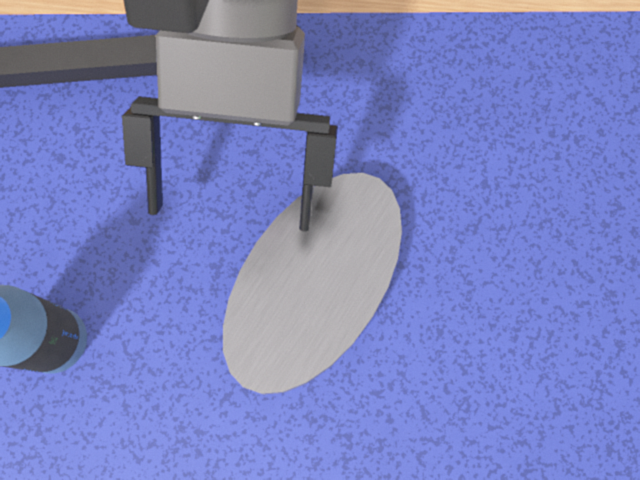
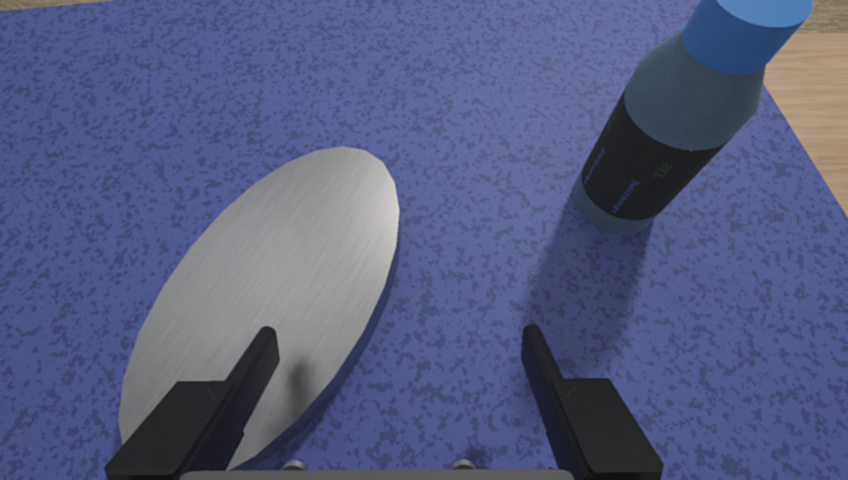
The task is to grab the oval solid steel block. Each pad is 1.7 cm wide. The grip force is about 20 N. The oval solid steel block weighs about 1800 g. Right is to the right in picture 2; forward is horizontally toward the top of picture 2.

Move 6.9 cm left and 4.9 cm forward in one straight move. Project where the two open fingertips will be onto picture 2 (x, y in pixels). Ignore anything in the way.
[128, 227] and [341, 225]

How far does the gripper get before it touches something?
All the way

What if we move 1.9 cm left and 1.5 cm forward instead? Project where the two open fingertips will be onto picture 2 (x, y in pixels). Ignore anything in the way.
[234, 305] and [466, 304]

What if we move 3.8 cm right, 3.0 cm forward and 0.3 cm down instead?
[388, 272] and [609, 270]
